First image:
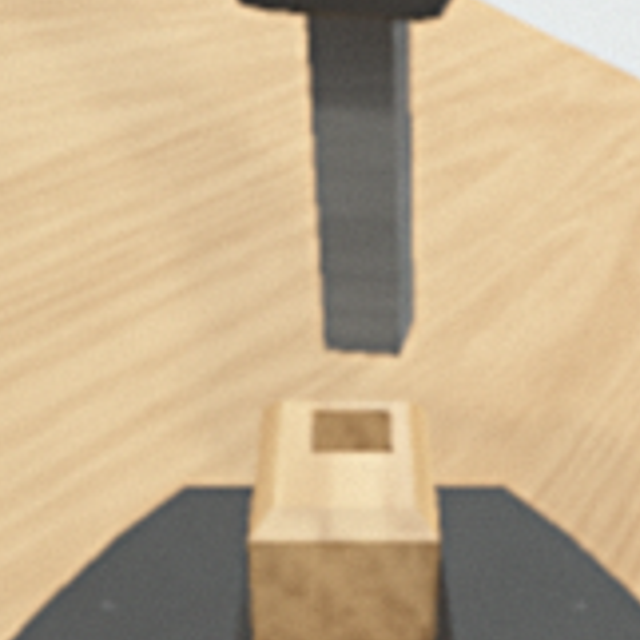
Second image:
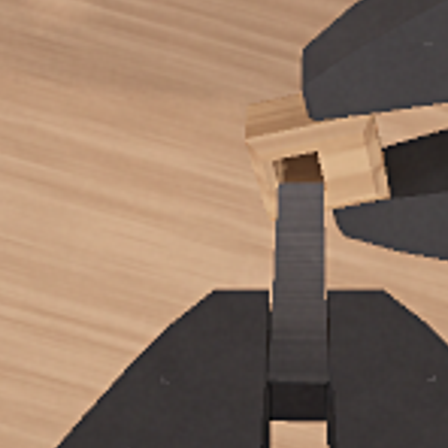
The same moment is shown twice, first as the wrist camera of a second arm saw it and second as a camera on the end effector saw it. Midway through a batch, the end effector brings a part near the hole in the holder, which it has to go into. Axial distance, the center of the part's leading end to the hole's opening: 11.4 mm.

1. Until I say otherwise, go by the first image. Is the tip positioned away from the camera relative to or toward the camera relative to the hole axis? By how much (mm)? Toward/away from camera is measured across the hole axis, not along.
toward, 1 mm
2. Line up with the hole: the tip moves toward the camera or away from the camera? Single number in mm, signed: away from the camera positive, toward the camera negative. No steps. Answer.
1
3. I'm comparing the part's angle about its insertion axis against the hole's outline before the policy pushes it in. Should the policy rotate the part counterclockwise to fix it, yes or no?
Yes.
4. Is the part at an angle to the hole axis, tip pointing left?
no
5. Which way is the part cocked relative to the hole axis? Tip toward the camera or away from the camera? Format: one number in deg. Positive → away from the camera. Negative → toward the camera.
-1.3
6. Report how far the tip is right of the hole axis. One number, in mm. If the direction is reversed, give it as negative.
2
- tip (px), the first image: (370, 337)
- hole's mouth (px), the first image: (351, 431)
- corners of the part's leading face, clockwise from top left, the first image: (341, 317), (415, 322), (401, 359), (323, 353)
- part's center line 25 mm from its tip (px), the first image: (361, 83)
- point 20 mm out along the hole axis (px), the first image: (352, 254)
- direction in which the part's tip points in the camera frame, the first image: [0.04, 0.86, 0.51]
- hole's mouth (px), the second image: (299, 175)
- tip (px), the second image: (300, 200)
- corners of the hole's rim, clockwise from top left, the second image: (271, 160), (316, 151), (326, 190), (282, 199)
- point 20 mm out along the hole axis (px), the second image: (300, 238)
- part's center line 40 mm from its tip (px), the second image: (298, 371)
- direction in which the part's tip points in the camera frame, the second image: [0.00, -0.61, 0.79]
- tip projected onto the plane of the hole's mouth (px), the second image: (300, 166)
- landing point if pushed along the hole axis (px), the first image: (369, 434)
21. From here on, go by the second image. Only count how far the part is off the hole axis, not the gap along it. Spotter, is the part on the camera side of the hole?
Yes
